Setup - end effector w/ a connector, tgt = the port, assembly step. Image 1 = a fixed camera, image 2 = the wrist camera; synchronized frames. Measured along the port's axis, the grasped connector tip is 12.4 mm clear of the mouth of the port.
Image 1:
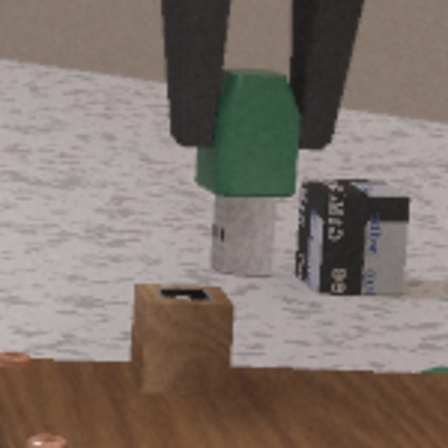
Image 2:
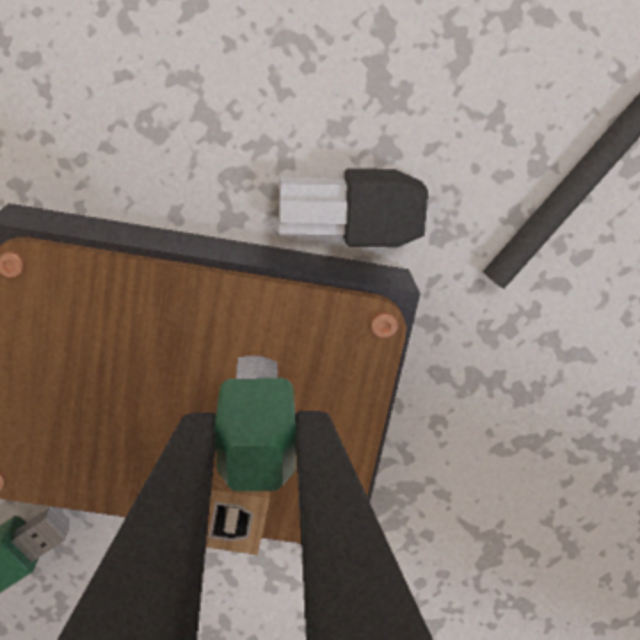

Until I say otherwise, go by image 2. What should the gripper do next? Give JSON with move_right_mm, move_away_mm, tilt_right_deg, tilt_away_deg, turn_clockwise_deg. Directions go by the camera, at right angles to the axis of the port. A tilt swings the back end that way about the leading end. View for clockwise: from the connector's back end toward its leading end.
{"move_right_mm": -3.7, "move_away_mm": 42.7, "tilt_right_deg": 0, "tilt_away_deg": -1, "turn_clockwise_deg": 11}
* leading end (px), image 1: (239, 271)
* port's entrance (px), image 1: (184, 294)
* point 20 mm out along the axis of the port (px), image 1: (192, 172)
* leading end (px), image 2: (258, 375)
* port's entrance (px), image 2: (231, 522)
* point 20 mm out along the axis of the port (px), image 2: (226, 588)
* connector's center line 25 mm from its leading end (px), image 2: (255, 450)
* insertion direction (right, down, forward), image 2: [0.01, -0.28, 0.96]
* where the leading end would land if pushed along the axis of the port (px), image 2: (259, 346)
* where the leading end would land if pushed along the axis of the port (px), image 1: (233, 354)
